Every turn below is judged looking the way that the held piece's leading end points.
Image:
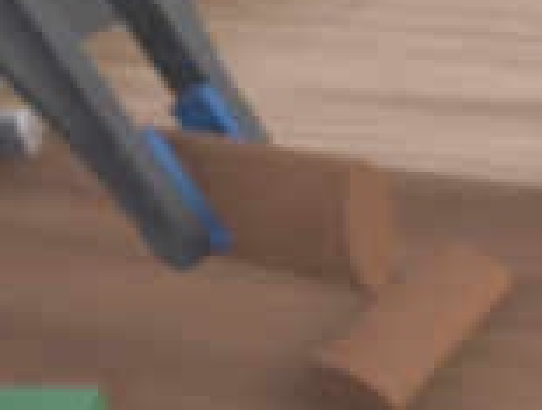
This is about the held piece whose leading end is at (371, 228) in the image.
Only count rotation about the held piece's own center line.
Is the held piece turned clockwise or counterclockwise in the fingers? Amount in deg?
5° counterclockwise
